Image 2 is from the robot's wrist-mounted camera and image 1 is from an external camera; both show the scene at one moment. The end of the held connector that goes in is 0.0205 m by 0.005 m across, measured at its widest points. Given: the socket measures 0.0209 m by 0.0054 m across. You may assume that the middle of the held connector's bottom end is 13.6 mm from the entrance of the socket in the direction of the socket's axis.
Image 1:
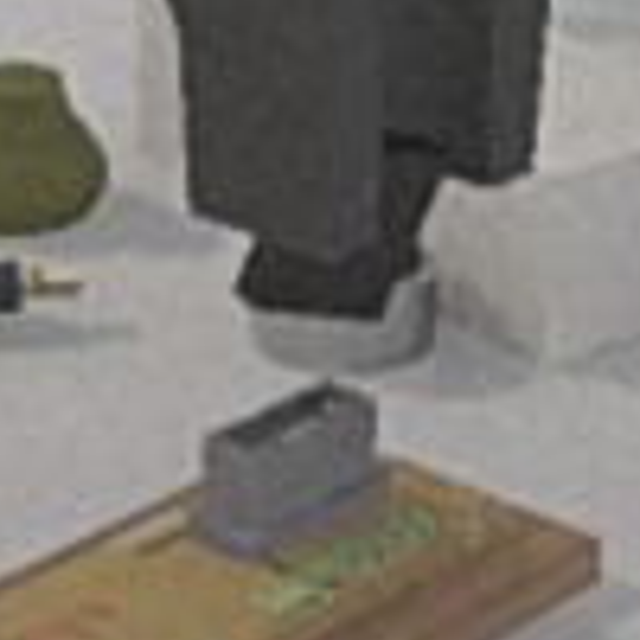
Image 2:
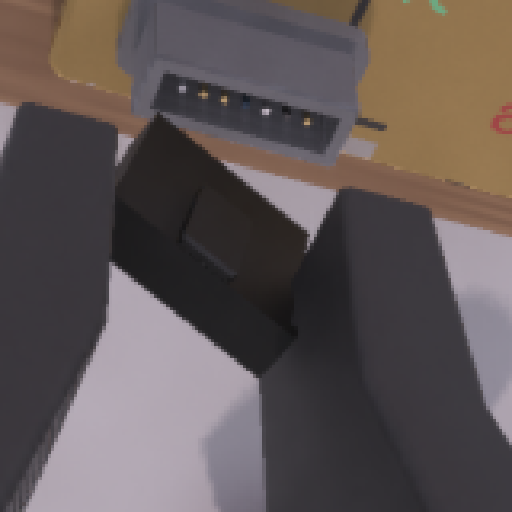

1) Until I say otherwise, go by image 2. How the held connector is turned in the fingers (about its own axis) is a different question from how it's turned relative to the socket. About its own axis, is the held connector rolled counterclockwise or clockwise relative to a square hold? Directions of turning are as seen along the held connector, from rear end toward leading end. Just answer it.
Clockwise

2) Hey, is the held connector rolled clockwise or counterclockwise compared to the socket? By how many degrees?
18° clockwise

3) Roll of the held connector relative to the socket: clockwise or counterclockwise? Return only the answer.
Clockwise

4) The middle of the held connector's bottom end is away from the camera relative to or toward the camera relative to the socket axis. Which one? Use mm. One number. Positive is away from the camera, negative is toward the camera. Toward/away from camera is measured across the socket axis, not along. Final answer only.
-0.7

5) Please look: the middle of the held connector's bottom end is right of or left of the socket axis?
Left

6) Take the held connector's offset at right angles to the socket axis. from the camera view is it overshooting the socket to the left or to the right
to the left

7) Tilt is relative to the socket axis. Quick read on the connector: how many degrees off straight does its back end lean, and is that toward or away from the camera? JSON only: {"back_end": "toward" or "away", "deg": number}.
{"back_end": "toward", "deg": 19}

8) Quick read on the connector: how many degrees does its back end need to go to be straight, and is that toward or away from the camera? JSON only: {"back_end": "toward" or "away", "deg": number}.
{"back_end": "away", "deg": 19}

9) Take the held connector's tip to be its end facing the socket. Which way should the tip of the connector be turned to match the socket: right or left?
Left

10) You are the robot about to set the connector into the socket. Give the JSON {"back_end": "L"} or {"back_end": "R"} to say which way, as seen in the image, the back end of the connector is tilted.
{"back_end": "L"}
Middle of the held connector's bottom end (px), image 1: (305, 308)
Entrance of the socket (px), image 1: (290, 415)
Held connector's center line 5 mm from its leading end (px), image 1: (320, 274)
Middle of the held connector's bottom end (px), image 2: (219, 188)
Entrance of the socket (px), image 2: (245, 113)
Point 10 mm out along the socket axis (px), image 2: (248, 170)
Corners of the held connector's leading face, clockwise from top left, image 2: (158, 110), (310, 232), (280, 265), (129, 144)
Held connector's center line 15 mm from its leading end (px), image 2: (198, 244)
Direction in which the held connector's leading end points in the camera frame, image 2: [0.15, -0.29, 0.95]
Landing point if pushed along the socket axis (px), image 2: (217, 109)
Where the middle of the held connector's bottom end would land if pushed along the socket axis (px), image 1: (303, 406)
